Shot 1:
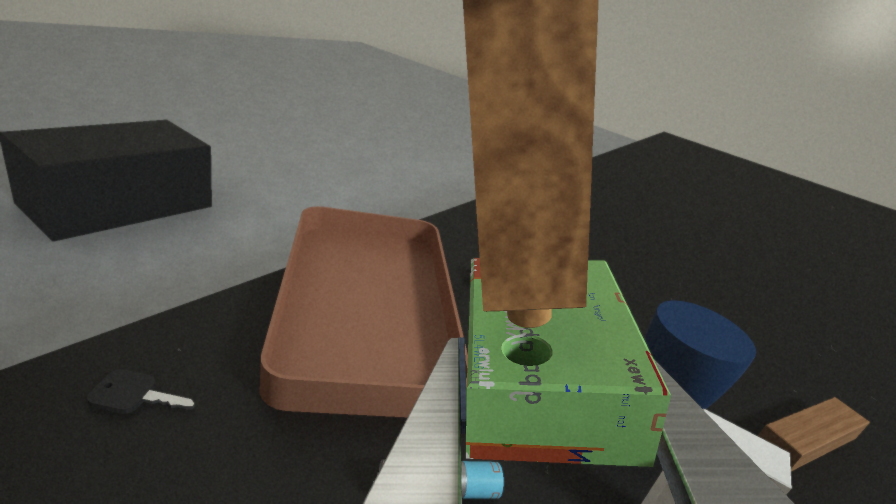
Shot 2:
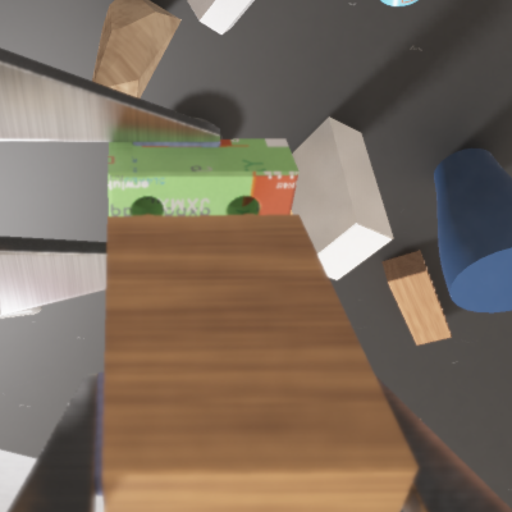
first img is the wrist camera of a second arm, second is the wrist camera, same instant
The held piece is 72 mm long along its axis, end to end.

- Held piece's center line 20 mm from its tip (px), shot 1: x=521, y=177
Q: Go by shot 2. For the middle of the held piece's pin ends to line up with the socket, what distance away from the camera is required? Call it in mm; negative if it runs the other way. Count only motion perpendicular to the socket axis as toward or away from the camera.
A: 0
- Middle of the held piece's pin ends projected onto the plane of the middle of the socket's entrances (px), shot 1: x=521, y=312
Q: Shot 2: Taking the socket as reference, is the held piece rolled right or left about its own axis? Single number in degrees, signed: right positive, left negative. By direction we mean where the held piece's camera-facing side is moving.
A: 0
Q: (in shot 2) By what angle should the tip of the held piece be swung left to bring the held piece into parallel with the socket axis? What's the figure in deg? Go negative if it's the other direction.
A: -1
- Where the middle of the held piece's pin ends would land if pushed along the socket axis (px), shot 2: x=194, y=210
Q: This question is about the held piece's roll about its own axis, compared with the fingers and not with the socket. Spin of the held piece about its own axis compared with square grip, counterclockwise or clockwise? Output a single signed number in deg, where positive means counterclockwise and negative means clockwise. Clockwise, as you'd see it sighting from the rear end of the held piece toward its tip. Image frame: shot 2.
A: 0
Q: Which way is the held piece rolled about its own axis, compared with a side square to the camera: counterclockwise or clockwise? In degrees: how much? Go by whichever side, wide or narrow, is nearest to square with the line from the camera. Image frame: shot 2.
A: 13° clockwise
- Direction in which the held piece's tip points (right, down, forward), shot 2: [-0.01, -0.57, 0.82]
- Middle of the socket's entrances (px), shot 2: x=195, y=210
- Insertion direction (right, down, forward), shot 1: [0.01, 0.89, 0.45]
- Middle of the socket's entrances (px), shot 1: x=521, y=312
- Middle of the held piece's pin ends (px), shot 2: x=197, y=226
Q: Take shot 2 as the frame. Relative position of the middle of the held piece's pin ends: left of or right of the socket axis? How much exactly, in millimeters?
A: 0 mm
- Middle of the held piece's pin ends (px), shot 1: x=523, y=283
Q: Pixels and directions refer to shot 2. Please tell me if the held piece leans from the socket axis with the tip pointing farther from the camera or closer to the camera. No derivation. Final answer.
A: Farther
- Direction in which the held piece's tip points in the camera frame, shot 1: [0.09, 0.90, 0.43]
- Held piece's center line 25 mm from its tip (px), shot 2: x=211, y=293
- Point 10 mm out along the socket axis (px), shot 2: x=199, y=235
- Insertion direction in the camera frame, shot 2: [0.00, -0.64, 0.77]
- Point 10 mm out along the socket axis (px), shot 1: x=525, y=265
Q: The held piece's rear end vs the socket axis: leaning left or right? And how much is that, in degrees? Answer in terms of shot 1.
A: 5° left
